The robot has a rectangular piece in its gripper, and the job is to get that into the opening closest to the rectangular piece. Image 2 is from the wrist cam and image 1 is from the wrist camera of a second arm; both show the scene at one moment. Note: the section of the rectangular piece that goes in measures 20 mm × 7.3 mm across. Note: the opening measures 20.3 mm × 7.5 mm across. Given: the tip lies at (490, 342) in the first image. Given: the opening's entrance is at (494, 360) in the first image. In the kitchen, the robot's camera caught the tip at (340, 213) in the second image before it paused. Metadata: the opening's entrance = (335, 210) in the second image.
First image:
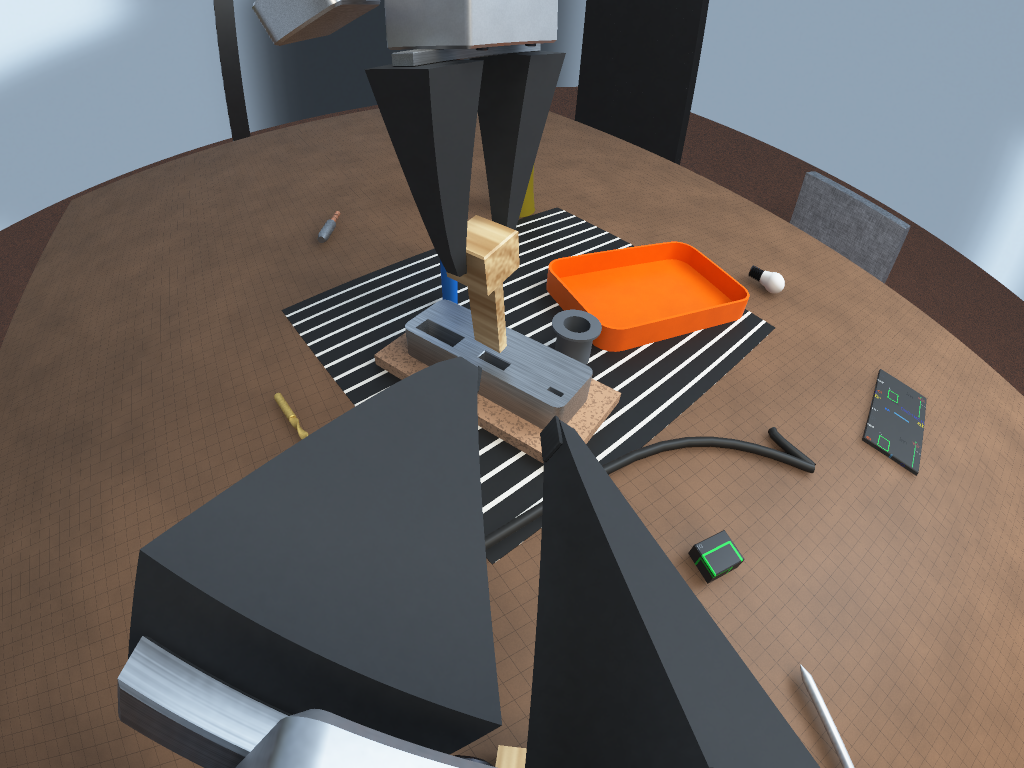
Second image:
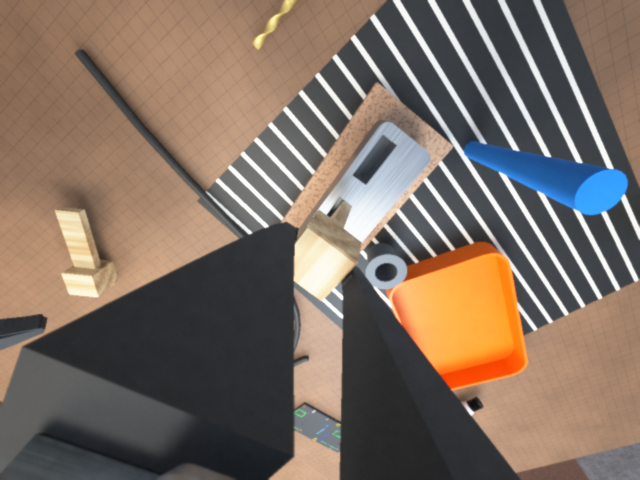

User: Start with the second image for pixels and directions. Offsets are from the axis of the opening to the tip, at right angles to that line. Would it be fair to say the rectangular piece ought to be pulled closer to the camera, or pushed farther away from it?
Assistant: pushed

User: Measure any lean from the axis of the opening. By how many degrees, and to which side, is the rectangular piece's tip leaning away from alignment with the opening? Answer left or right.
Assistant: 9.5 degrees, right

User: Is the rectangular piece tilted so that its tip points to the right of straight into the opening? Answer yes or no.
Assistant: yes

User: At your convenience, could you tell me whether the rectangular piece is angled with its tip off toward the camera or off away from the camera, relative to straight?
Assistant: Away

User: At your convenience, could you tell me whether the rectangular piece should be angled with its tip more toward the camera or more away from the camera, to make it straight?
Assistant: Toward

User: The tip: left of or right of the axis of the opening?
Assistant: right
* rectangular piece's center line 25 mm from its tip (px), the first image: (487, 315)
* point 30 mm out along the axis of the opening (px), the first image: (495, 323)
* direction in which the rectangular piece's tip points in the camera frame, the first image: [0.03, 0.59, 0.81]
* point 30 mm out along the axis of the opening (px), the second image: (336, 226)
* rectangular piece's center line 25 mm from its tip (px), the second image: (334, 224)
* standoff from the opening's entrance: 12.1 mm
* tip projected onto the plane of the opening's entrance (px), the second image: (339, 207)
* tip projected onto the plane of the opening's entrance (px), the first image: (490, 357)
